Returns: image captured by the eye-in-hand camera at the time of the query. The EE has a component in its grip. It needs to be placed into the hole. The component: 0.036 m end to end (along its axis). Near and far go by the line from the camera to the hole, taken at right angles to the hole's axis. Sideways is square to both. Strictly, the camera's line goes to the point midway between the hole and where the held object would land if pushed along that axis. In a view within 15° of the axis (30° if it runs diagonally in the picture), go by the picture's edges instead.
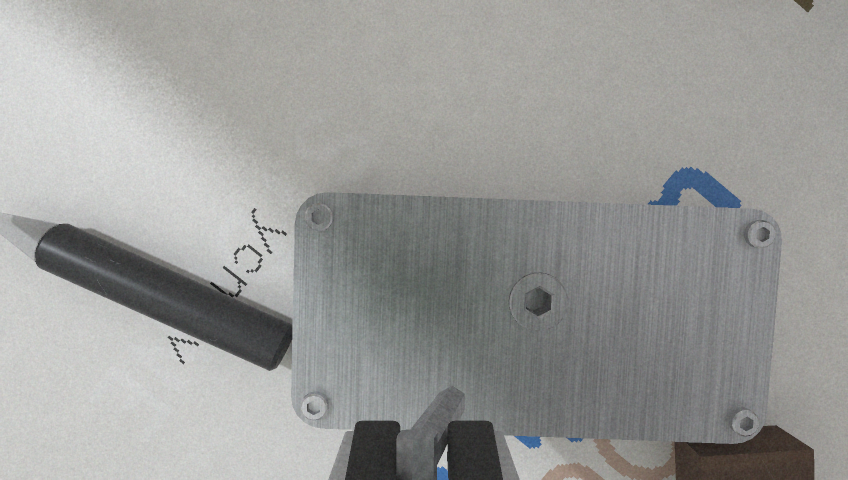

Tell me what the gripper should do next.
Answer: Tilt the component's back end 6 degrees right and 12 degrees away from the camera, pivoting on its tip. Twist it 2 degrees clockwise, as seen from its back end. Shift the component 2.5 cm right and 0.4 cm towards the camera. Then slide it straight in.
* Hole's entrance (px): [539, 302]
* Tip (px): [452, 400]
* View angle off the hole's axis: 16 degrees
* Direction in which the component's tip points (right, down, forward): [0.19, 0.06, 0.98]
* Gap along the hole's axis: 2.0 cm
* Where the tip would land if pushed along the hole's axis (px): [447, 368]
